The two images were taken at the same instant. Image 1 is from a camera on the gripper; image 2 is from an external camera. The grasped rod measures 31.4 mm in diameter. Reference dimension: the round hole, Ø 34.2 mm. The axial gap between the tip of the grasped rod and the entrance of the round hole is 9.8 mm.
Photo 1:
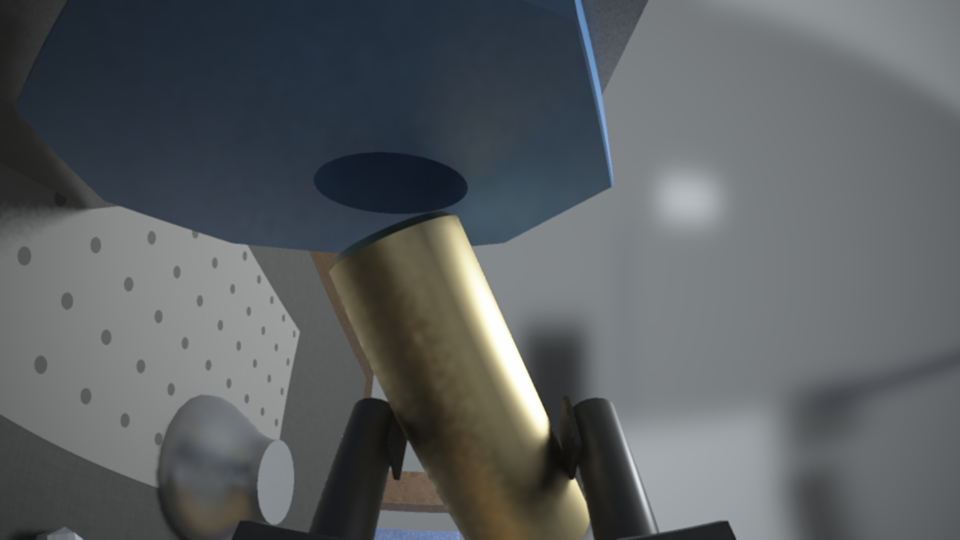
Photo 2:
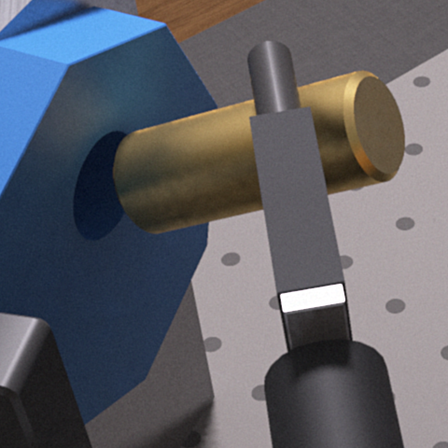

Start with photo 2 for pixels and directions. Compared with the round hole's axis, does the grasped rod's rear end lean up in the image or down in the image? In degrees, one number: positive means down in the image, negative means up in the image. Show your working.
Tip at [142, 183]
50 mm back along its center line: [279, 149]
If it were straight, that would be at [289, 226]
The difference has a component of 70.6 px up in the image
At about 3.49 px/mm, that's 70.6 / 3.49 = 20.2 mm
Its rear end leans asin(20.2 / 50) = 24° that way, so its tip points down in the image
=> -24

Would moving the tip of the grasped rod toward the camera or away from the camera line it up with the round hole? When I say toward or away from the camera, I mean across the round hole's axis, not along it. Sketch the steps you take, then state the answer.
Photo 2: tip at [142, 183], round hole at [105, 185]
Photo 1: tip at [390, 237], round hole at [390, 188]
Let g be the gap along the axis, d the offset away from photo 2's camera, and s the offset downward in photo 2
s ≈ -3.8 mm
In photo 2 it looks 10.3 mm out along the axis: 0.87 g + 0.5 d = 10.3
In photo 1 it looks 0.8 mm across the axis (right is positive): -0.61 d - 0.79 s = 0.8
Solving: g = 9.8 mm, d = 3.6 mm
=> Toward

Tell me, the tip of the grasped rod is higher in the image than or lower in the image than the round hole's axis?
Higher

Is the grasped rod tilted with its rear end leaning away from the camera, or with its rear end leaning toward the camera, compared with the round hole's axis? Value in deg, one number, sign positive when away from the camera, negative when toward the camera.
-13
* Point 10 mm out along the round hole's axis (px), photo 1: [387, 231]
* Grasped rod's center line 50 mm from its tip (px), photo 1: [481, 434]
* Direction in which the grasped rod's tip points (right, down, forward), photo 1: [-0.41, -0.91, 0.00]
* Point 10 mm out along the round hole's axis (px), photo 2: [133, 194]
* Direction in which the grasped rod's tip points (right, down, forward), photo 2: [-0.84, 0.19, 0.51]
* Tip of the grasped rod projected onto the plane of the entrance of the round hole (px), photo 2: [115, 175]
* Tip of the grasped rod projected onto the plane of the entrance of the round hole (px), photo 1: [393, 197]

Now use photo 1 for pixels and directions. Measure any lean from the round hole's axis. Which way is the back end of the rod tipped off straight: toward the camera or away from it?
The back end is tipped away from the camera.

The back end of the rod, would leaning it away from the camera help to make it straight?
No
